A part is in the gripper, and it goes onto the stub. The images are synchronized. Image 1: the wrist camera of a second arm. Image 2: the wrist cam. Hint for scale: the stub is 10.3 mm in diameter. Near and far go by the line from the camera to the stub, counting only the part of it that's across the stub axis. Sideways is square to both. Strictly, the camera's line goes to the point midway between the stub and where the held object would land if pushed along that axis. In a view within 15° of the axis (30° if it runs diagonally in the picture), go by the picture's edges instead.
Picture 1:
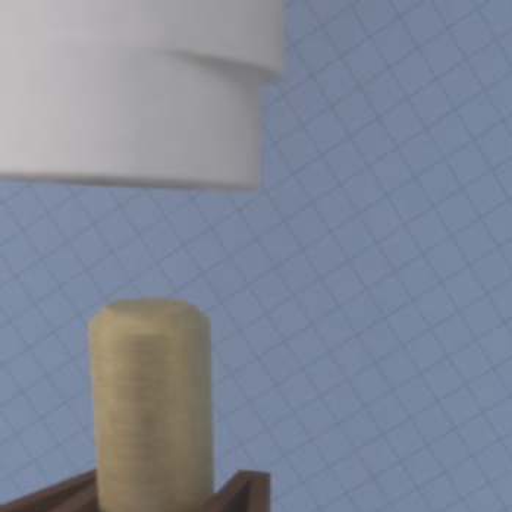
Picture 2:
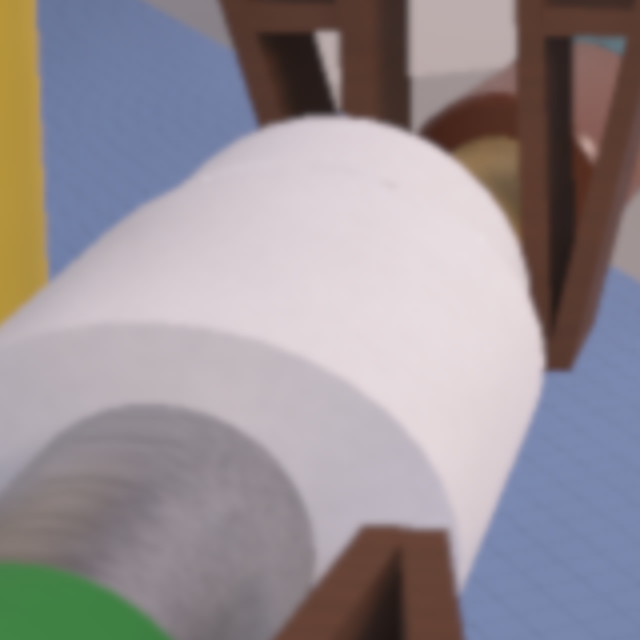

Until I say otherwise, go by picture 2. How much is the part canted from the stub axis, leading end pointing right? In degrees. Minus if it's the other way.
-1

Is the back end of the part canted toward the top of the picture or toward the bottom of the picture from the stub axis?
Down

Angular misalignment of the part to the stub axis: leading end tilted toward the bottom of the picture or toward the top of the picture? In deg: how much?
6° up

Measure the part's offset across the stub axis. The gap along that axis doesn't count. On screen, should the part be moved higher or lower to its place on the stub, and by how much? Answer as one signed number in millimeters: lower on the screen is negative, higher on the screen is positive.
-3 mm
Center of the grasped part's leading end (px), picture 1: [128, 184]
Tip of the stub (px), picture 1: [150, 305]
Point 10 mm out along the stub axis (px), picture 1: [145, 192]
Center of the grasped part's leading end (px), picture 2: [342, 298]
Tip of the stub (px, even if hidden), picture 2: [386, 310]
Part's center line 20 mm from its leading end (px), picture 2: [248, 428]
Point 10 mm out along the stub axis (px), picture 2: [345, 349]
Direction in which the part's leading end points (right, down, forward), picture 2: [0.00, -0.26, 0.97]
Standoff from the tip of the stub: 11 mm
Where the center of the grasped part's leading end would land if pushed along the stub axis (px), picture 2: [386, 259]
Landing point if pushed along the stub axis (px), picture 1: [134, 312]
